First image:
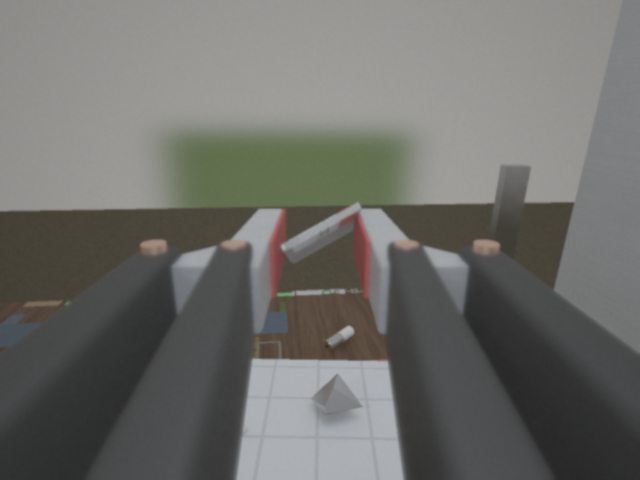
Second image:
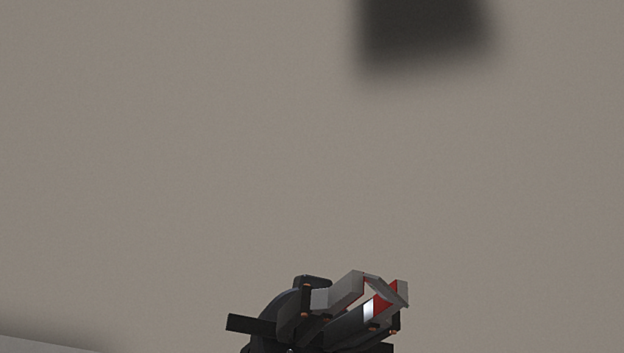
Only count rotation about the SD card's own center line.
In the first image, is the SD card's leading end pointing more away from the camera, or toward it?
away

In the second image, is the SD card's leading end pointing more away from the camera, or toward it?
toward

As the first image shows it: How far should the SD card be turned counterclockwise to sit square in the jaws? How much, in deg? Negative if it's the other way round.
-30
